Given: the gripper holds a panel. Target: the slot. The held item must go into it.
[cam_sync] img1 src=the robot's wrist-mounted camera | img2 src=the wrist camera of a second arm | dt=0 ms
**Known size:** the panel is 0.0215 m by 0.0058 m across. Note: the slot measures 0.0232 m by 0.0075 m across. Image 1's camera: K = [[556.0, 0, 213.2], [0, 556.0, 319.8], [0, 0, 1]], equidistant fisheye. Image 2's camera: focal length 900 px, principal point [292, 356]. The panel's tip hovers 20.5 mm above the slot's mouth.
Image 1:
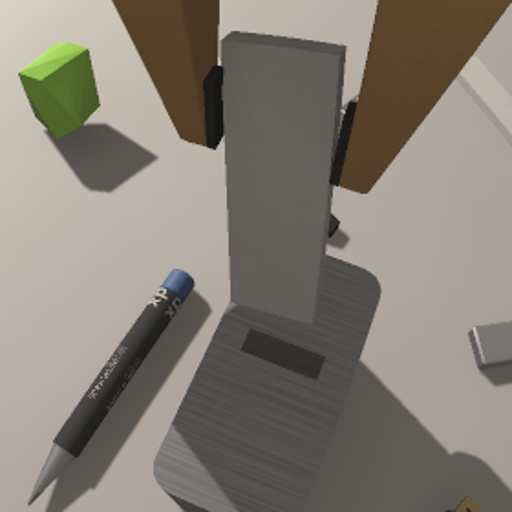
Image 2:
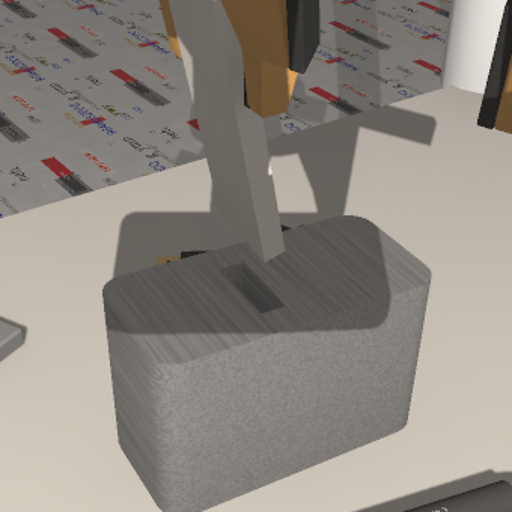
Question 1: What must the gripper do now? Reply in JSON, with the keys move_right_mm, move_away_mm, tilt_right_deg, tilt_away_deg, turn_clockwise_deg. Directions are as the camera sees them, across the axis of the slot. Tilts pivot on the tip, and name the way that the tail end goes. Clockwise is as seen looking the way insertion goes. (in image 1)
{"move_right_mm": 4.7, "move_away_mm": -4.3, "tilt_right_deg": 5, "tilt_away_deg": -16, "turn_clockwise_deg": 2}
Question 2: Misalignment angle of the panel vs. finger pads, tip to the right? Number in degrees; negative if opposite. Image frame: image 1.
+7.2
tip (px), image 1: [274, 305]
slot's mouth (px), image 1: [283, 353]
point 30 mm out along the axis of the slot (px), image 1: [294, 307]
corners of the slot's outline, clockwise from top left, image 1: [250, 328], [325, 357], [317, 380], [240, 350]
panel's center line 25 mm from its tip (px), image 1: [278, 228]
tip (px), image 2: [251, 232]
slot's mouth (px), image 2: [251, 287]
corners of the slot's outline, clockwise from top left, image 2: [218, 269], [243, 262], [286, 305], [260, 313]
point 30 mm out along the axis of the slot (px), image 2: [253, 185]
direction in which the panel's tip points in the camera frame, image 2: [0.11, 0.60, 0.79]
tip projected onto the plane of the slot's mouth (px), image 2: [250, 300]
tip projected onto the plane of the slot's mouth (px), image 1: [269, 337]
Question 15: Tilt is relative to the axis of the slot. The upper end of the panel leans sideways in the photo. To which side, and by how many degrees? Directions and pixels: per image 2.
Left, 9.1°
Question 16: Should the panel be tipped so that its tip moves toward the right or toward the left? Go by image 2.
Its tip should move toward the left.
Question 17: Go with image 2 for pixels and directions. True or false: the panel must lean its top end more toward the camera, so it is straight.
False
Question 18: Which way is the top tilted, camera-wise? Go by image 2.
Toward the camera.
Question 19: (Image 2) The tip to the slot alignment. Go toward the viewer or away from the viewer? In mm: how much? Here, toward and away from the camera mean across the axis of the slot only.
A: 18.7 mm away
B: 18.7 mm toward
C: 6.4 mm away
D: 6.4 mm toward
C
